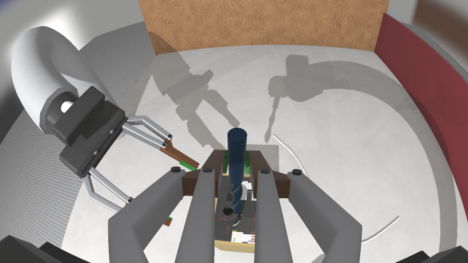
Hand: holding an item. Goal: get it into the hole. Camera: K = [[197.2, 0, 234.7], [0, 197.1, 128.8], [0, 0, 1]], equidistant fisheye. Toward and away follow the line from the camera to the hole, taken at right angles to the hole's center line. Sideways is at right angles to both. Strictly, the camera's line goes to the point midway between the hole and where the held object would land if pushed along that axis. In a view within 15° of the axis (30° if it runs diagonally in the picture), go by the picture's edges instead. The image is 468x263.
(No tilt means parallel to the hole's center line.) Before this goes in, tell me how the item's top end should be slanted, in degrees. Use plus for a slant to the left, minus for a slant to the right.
+7°
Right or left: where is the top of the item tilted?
right
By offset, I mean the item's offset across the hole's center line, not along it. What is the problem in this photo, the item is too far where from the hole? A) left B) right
B
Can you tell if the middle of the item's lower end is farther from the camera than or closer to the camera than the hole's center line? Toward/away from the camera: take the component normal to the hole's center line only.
Closer
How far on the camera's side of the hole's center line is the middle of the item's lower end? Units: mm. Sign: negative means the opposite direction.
12.5
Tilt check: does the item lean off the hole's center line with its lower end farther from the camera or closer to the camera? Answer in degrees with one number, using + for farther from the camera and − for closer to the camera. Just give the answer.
-2
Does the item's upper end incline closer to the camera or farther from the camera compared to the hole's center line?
Farther
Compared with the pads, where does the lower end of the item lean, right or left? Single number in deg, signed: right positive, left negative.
0
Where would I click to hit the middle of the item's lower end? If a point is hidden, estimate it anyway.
x=235, y=209
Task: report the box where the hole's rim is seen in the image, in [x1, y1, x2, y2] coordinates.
[223, 205, 233, 215]
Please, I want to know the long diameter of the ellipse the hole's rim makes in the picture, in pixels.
10 px
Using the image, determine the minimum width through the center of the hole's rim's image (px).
10 px
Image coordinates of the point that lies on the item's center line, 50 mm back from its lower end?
x=236, y=187
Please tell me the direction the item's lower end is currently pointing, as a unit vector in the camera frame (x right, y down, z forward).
[-0.01, 0.72, 0.70]
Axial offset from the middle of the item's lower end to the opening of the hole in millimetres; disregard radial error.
Hard to tell from this far: about 12 to 38 mm. A closer look would help.
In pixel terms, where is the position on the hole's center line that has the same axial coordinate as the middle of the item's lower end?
x=224, y=202
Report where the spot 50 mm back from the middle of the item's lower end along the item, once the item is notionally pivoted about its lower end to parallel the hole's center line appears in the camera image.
x=229, y=191
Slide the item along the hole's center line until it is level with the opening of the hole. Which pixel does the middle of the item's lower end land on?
x=237, y=217
